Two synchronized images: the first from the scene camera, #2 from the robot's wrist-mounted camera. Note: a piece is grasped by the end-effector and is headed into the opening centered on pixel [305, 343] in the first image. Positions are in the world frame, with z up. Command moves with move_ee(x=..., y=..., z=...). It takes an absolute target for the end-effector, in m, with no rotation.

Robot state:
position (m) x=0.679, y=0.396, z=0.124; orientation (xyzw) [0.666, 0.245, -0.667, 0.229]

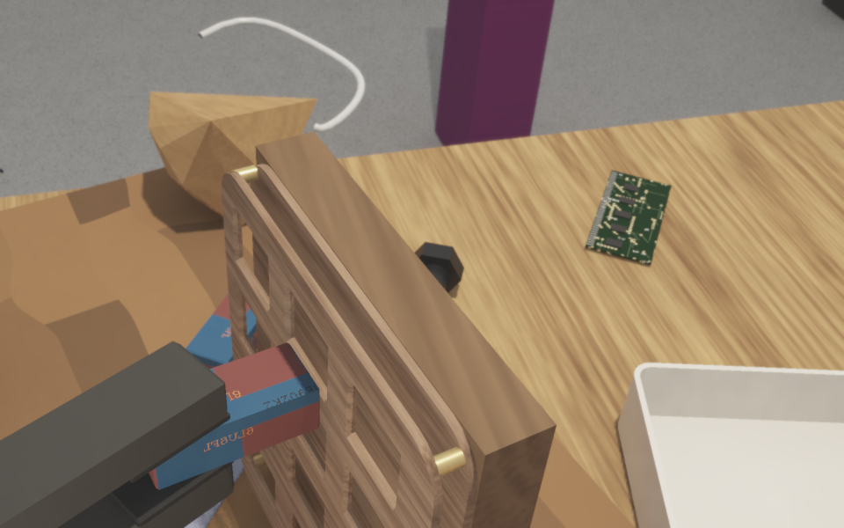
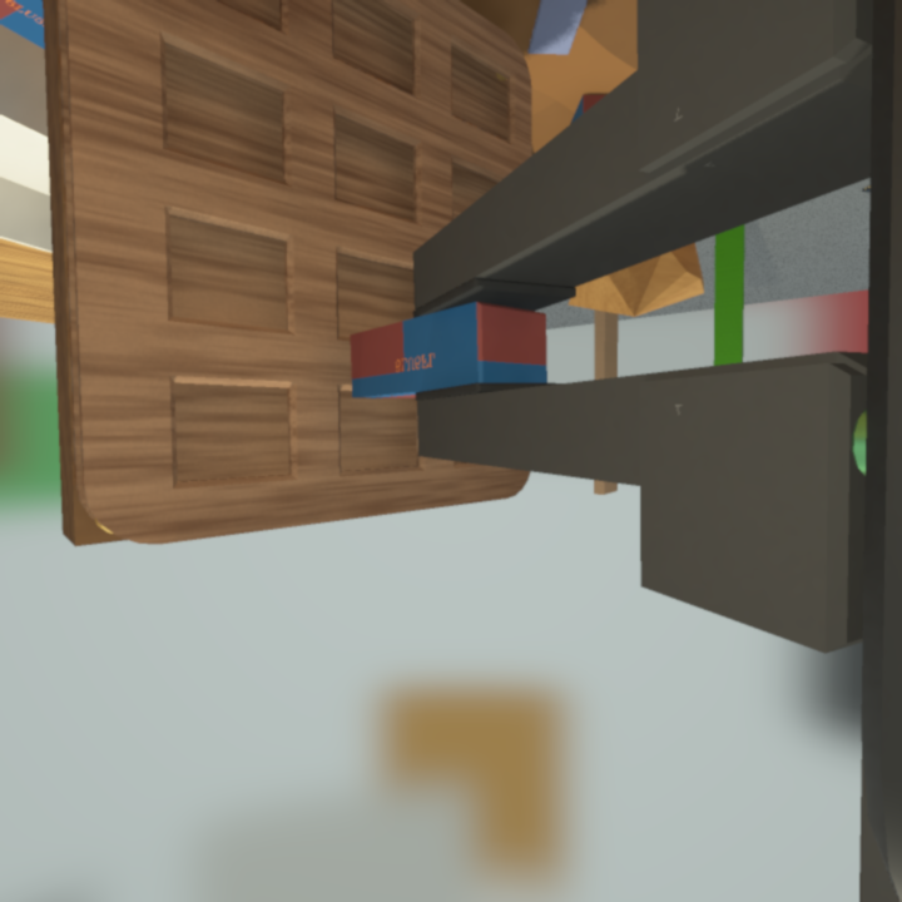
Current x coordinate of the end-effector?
0.679

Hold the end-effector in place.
move_ee(x=0.679, y=0.396, z=0.124)
